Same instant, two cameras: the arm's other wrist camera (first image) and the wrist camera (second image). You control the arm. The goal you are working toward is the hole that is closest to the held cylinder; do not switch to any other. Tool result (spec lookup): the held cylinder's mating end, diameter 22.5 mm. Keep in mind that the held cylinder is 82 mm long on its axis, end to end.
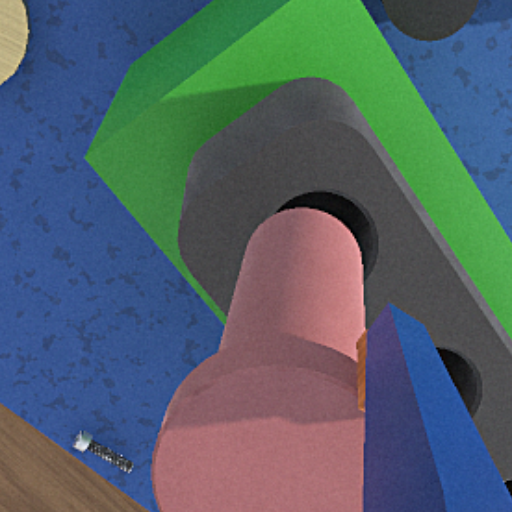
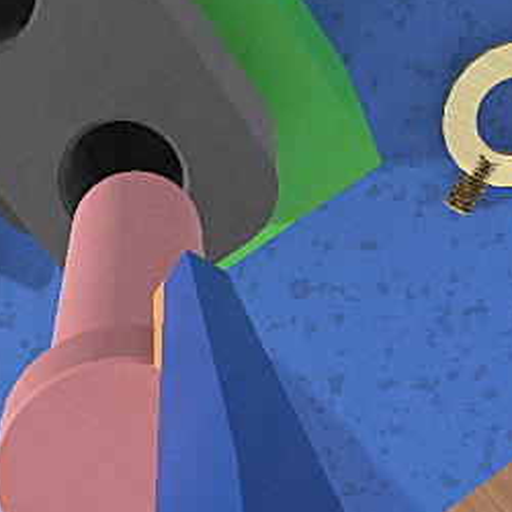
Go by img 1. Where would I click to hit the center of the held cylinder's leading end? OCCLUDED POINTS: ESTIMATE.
(303, 266)
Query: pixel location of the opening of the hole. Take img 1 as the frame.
(319, 246)
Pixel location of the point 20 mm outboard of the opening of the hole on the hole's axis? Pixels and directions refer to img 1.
(325, 281)
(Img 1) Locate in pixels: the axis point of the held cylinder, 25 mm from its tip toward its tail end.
(297, 314)
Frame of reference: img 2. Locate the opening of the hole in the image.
(123, 183)
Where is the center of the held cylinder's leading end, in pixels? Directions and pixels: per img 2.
(136, 234)
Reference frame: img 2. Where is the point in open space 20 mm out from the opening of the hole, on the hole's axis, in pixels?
(111, 214)
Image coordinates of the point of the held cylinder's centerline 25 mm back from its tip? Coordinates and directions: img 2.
(135, 289)
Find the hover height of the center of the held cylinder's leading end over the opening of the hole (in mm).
20.6
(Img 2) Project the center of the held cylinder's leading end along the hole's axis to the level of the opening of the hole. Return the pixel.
(146, 200)
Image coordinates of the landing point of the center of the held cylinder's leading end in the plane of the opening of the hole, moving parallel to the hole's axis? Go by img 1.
(298, 231)
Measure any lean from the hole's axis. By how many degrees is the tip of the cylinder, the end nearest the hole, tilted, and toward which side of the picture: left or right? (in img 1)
4° to the right
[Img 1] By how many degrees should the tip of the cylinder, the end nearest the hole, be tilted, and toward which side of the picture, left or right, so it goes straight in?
4° to the left
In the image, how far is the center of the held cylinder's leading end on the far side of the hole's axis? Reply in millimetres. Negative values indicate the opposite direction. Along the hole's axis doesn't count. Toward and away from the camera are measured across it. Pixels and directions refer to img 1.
-4.0
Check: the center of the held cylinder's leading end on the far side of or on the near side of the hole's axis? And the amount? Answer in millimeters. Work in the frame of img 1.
4.0 mm to the near side
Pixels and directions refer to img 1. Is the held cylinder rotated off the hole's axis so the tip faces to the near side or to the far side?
Far side
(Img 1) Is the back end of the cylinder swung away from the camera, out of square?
No
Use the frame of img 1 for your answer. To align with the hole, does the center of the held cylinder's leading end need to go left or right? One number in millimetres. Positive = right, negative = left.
3.8
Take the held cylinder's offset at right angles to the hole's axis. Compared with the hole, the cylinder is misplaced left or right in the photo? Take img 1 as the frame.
Left
